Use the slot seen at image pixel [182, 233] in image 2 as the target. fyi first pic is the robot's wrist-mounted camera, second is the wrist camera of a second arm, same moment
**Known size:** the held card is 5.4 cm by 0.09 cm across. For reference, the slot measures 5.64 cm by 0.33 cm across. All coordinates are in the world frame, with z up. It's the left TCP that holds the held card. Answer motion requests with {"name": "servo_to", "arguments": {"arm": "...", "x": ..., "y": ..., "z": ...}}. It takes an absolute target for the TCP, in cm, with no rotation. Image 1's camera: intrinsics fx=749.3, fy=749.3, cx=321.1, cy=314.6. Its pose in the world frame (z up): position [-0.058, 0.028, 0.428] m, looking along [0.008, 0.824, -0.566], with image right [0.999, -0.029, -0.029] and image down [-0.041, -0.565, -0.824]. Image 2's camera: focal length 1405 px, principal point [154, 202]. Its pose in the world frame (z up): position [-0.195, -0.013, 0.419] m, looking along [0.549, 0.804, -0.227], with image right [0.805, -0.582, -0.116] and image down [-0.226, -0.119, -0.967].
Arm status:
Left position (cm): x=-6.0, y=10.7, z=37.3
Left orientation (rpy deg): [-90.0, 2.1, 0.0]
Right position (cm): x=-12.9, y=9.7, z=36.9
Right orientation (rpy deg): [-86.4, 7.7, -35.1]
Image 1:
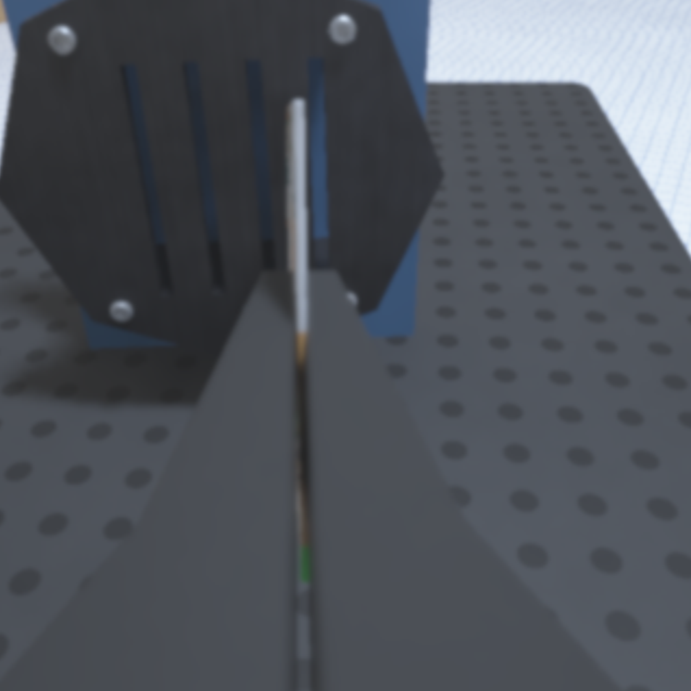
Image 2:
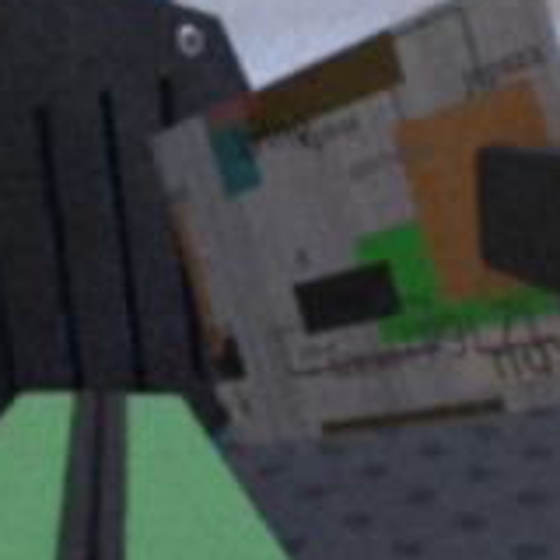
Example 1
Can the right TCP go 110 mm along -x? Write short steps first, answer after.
Now at x=-12.9, y=9.7, z=36.9
Move by x=-11.0, y=0.0, z=0.0
x: -12.9 - 11.0 = -23.9
y: 9.7 + 0.0 = 9.7
z: 36.9 + 0.0 = 36.9
=> {"name": "servo_to", "arguments": {"arm": "right", "x": -23.9, "y": 9.7, "z": 36.9}}
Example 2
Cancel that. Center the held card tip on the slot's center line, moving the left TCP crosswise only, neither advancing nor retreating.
{"name": "servo_to", "arguments": {"arm": "left", "x": -5.3, "y": 10.7, "z": 38.0}}
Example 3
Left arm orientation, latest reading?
[-90.0, 2.1, 0.0]
